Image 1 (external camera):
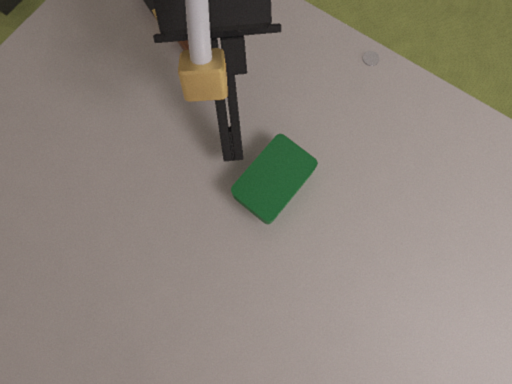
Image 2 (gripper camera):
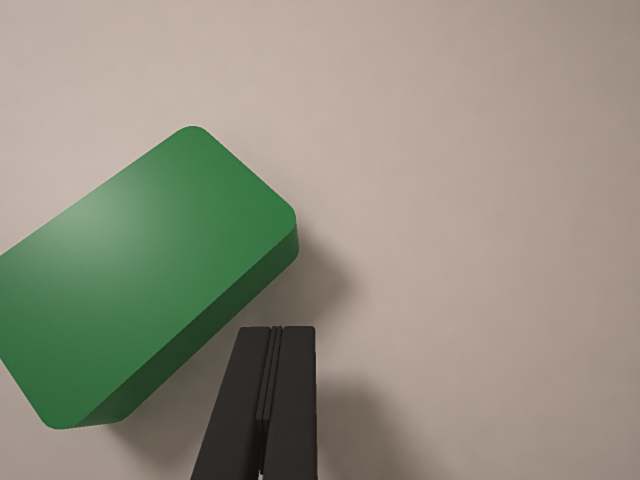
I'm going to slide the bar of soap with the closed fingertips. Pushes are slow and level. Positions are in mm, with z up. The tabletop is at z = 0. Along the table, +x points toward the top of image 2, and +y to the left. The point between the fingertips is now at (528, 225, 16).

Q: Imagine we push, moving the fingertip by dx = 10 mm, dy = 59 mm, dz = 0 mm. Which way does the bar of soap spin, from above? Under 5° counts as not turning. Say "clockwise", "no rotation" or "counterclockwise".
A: clockwise
